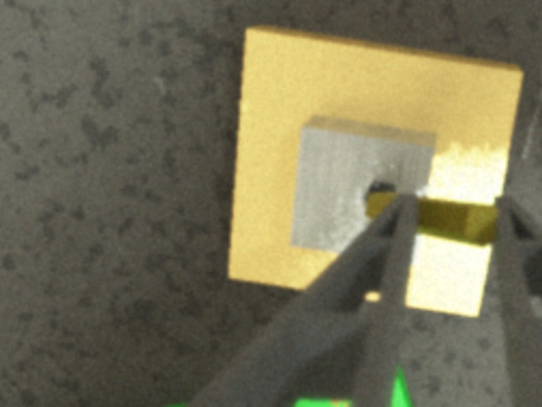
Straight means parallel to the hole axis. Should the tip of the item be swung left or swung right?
It should be swung right.

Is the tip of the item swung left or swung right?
It's swung left.

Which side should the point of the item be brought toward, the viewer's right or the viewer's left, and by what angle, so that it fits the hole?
The viewer's right, 24°

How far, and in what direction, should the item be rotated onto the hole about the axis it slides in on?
8 degrees clockwise

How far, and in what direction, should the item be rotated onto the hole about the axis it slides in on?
8 degrees clockwise

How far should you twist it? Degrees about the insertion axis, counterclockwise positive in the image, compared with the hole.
-8

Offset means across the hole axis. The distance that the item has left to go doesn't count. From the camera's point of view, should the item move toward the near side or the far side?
Toward the near side.

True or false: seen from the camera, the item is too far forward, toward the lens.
False

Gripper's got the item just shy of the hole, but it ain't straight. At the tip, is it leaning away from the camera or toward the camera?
Away

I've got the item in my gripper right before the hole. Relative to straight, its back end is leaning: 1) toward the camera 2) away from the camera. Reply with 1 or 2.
1

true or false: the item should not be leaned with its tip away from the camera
true
